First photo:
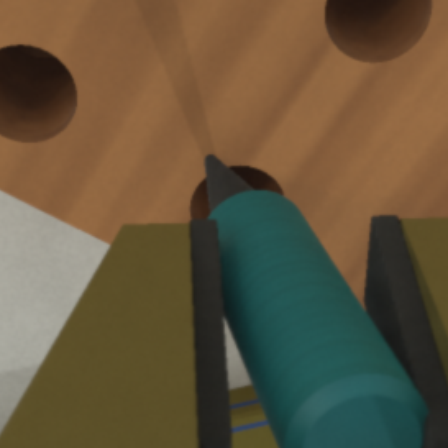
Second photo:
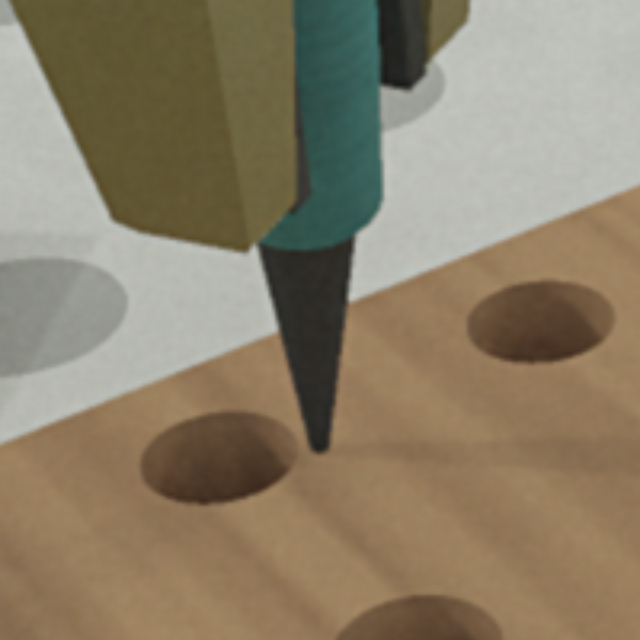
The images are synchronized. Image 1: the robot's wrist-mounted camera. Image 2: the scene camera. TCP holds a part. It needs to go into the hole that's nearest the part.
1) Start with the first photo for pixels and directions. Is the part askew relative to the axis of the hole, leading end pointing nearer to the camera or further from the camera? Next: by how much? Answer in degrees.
8° further
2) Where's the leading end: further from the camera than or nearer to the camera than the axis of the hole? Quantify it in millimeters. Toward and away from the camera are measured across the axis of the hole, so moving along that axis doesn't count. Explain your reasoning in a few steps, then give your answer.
The first photo: leading end at [210, 160], hole at [238, 209]
The second photo: leading end at [319, 446], hole at [219, 457]
Let g be the gap along the axis, d the offset away from the first photo's camera, and s the offset to the right in the first photo
s ≈ -2.6 mm
In the first photo it looks -5.4 mm out along the axis: 0.5 g + 0.87 d + 0.02 s = -5.4
In the second photo it looks -0.4 mm out along the axis: 0.82 g + 0.29 d - 0.49 s = -0.4
Solving: g = 0.2 mm, d = -6.2 mm
=> 6.2 mm nearer
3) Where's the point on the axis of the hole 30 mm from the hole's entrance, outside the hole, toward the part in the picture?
[254, 372]
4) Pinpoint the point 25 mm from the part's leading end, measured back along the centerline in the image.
[257, 250]
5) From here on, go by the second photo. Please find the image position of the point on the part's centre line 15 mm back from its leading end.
[309, 288]
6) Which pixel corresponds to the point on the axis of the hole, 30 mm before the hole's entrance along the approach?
[159, 75]
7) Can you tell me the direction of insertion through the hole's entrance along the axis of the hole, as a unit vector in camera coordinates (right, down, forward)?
[0.04, 0.84, 0.54]
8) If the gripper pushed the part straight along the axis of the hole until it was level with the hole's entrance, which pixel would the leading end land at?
[320, 449]
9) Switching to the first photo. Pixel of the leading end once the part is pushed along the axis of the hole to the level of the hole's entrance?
[210, 159]
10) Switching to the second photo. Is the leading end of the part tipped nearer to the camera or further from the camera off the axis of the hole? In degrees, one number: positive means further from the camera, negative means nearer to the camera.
12
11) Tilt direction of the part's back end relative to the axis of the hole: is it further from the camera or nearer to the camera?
nearer
